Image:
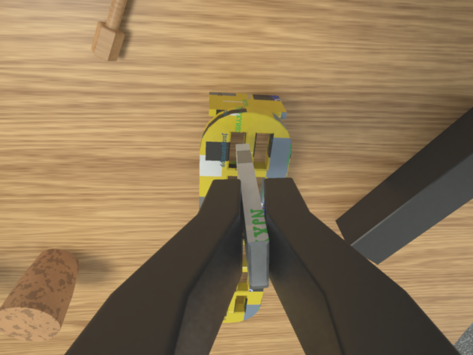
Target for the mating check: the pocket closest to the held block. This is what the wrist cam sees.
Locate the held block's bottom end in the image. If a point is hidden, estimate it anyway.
(242, 161)
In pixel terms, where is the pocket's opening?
(237, 151)
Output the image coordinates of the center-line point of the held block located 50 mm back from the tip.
(256, 248)
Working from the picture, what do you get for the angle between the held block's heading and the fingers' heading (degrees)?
6.9°
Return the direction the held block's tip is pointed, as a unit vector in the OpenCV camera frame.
[-0.06, -0.52, 0.85]
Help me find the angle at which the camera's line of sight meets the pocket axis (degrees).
29.8°
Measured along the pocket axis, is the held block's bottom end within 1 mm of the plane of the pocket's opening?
no
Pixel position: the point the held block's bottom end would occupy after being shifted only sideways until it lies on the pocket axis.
(239, 164)
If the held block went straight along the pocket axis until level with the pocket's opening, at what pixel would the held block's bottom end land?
(240, 149)
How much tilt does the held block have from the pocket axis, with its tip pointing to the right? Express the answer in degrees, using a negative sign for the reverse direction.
0.3
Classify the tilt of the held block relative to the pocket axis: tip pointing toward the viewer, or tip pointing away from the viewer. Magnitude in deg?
away, 3.7°
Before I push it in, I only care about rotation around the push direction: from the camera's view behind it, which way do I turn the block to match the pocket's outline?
Clockwise
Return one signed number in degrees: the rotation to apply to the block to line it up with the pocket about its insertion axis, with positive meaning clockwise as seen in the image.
6.9
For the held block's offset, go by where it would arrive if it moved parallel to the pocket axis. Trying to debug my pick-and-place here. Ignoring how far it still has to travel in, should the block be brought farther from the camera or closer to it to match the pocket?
Farther
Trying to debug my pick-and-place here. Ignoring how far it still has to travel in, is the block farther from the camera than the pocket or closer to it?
Closer
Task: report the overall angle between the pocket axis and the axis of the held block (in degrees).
3.7°
